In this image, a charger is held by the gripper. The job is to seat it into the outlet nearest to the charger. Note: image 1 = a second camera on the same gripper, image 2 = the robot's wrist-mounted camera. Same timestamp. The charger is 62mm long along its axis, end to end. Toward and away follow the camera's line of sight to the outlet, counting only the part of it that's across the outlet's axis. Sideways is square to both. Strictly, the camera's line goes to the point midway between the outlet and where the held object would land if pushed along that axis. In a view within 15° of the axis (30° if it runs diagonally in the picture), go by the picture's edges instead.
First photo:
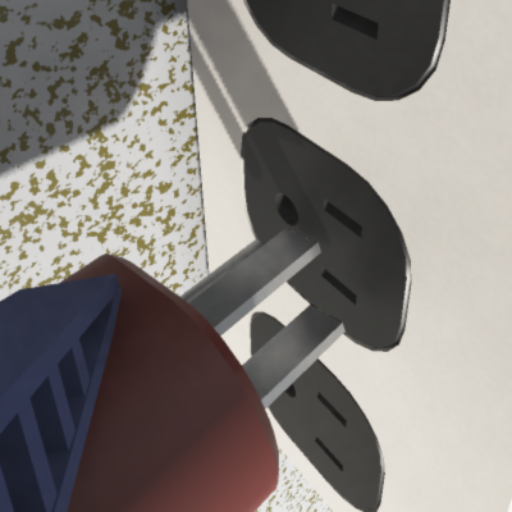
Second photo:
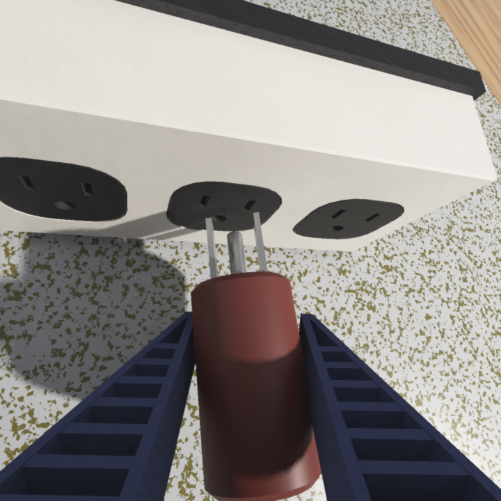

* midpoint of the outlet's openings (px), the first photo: (314, 231)
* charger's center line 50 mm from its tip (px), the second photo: (256, 417)
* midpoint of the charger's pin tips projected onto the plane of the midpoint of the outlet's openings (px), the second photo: (232, 211)
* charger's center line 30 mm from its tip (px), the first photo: (104, 419)

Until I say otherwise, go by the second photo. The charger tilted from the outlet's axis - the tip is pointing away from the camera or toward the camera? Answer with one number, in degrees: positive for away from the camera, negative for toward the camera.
1
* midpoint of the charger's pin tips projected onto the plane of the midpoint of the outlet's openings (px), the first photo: (315, 248)
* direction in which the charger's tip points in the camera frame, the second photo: [-0.13, -0.94, 0.32]
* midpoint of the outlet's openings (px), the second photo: (222, 211)
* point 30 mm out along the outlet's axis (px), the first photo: (126, 356)
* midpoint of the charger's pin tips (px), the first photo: (292, 265)
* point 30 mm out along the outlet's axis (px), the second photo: (225, 315)

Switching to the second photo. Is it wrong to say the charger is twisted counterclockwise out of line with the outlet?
No

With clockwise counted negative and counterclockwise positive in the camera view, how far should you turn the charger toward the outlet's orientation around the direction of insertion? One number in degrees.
-18°
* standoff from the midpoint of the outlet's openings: 4.7 mm
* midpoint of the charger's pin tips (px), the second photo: (233, 226)
